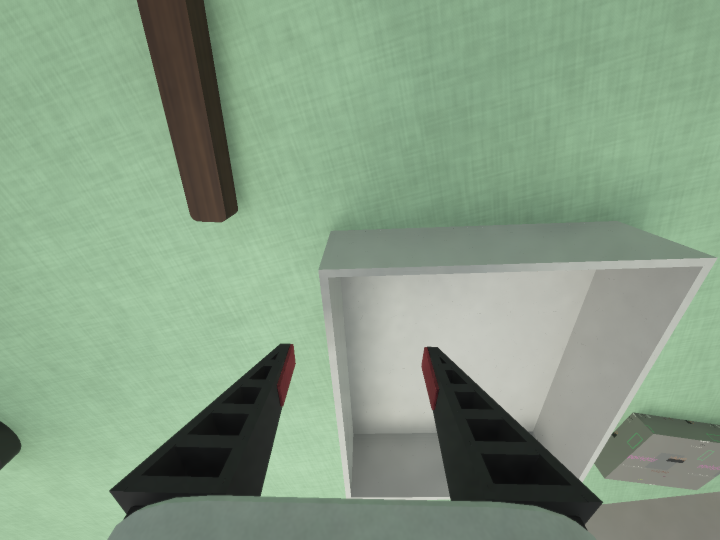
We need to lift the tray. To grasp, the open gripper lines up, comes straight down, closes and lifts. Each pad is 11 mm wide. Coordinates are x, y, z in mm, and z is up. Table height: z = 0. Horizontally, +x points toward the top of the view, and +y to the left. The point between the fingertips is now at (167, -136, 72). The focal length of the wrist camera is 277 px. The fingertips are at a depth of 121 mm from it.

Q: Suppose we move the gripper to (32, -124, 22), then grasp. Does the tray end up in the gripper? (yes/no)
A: yes

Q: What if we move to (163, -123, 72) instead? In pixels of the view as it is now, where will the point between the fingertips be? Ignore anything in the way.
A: (329, 362)

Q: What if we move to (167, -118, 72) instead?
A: (319, 354)

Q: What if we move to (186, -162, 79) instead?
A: (426, 332)

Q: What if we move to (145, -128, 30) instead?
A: (347, 332)
